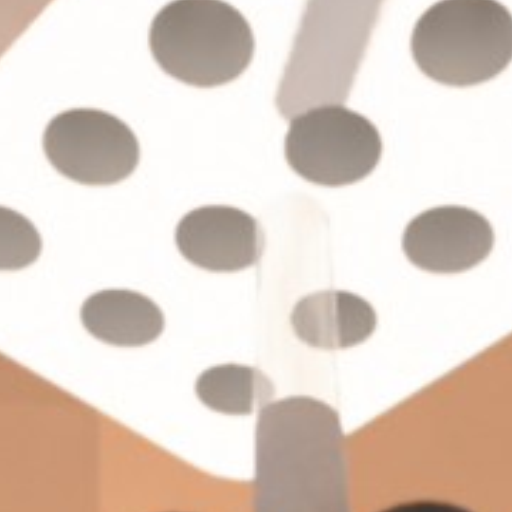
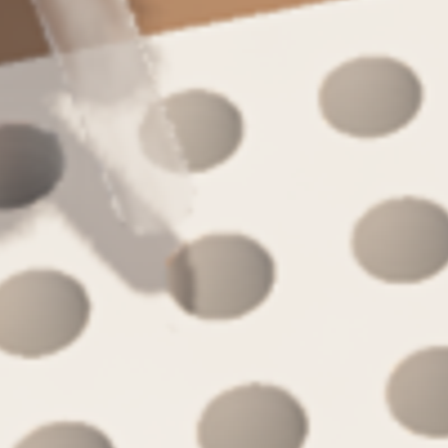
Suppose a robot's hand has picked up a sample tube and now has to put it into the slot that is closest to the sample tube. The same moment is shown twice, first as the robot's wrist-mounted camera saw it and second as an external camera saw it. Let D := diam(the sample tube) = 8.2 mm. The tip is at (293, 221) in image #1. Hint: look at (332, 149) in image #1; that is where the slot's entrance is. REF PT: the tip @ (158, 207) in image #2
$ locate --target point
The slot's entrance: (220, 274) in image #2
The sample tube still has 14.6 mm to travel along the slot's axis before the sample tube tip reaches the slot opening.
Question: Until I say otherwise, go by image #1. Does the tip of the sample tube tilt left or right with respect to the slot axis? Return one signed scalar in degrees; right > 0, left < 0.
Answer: -3

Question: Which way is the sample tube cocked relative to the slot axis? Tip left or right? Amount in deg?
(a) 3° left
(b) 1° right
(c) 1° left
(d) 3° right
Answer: a

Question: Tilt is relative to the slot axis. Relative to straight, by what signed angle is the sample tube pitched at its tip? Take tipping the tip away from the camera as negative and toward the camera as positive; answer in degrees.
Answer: -10°

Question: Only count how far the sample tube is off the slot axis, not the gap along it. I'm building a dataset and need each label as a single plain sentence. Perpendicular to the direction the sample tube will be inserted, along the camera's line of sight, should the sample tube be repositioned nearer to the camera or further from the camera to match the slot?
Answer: It should be repositioned further from the camera.

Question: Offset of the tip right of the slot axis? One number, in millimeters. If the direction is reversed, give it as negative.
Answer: -4.0

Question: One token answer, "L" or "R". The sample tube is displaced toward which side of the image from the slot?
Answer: L
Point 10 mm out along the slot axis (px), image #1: (330, 210)
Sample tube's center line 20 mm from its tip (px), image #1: (296, 333)
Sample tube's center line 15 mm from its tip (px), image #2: (117, 98)
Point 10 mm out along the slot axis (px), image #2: (206, 218)
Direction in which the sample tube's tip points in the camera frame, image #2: [0.15, 0.56, 0.82]
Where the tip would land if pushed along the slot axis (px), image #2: (181, 290)
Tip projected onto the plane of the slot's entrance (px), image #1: (298, 132)
